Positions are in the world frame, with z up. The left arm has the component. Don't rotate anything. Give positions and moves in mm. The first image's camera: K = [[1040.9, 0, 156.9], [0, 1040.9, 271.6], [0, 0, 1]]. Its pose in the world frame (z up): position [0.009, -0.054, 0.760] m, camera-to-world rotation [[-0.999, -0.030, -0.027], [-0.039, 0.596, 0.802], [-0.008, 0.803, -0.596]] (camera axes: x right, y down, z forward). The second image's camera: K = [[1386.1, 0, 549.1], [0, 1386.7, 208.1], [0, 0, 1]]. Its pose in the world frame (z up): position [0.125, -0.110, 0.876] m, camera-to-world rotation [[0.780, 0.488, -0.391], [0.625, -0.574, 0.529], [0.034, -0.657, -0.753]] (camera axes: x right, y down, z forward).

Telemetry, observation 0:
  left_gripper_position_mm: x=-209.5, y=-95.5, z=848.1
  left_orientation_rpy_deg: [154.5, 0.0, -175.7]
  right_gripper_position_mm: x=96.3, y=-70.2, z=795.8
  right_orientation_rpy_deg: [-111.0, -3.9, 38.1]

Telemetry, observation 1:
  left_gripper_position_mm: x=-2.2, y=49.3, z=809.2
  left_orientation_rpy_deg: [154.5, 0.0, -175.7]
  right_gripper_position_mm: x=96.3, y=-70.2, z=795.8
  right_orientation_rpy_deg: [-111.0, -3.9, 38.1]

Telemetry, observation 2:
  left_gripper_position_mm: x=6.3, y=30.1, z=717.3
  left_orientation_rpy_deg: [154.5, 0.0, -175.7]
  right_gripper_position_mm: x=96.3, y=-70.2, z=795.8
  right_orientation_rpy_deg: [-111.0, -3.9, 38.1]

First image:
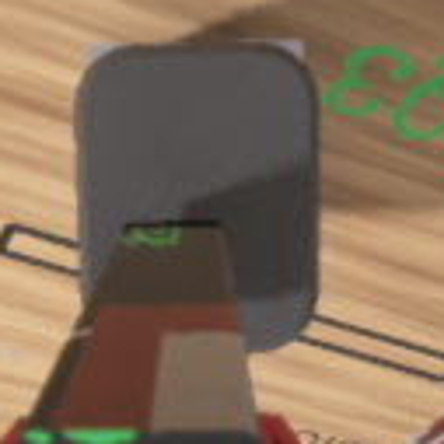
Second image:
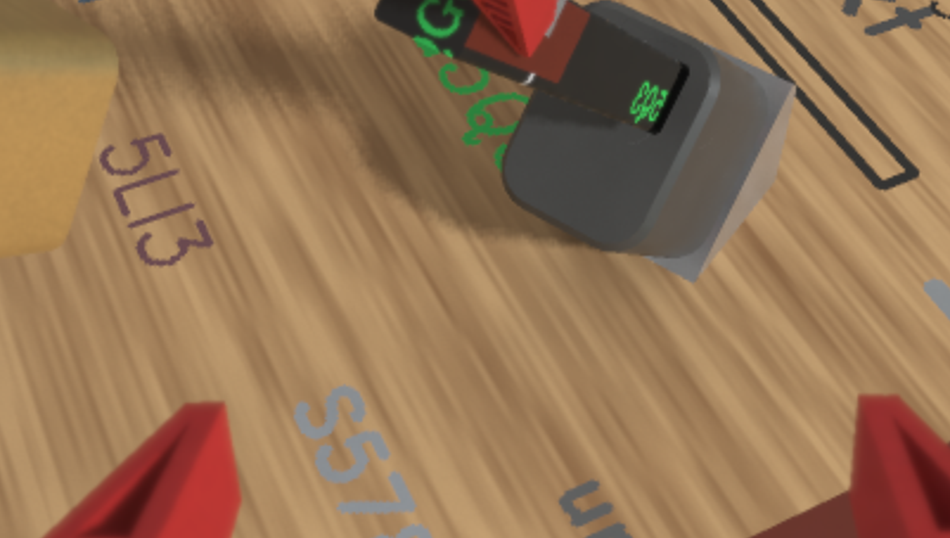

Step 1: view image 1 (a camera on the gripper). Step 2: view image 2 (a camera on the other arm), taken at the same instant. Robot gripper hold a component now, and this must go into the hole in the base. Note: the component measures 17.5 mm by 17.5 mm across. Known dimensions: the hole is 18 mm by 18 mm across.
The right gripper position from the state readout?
x=96.3, y=-70.2, z=795.8
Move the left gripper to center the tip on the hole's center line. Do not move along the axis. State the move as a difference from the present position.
x=-0.1, y=0.0, z=0.0
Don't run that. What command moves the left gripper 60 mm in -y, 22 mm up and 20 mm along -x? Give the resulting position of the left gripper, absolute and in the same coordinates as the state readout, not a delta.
x=-13.7, y=-29.9, z=739.3
